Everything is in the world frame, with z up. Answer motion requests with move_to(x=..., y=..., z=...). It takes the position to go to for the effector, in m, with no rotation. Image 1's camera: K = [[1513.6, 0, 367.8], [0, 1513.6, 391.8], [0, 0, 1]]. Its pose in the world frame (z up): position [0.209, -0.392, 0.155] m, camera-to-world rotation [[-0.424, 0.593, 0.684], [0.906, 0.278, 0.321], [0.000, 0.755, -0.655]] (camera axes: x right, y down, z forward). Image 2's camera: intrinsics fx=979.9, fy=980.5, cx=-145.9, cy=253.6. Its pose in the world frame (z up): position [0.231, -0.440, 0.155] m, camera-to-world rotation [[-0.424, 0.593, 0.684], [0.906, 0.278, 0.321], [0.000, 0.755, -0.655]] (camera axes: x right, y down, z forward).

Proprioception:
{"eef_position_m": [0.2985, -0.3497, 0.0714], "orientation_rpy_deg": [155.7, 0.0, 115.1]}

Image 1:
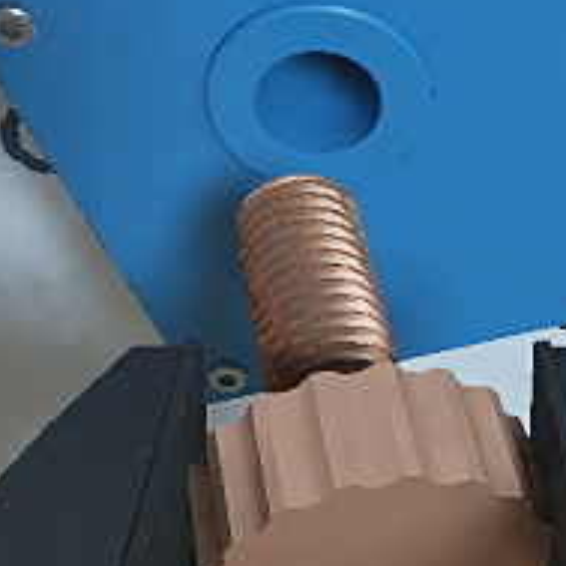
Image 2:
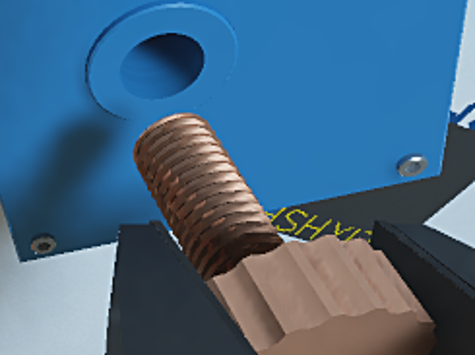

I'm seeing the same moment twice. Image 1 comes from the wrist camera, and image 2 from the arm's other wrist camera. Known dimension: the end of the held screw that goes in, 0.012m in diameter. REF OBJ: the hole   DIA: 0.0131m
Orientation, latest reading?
[155.7, 0.0, 115.1]
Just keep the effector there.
move_to(x=0.2985, y=-0.3497, z=0.0714)
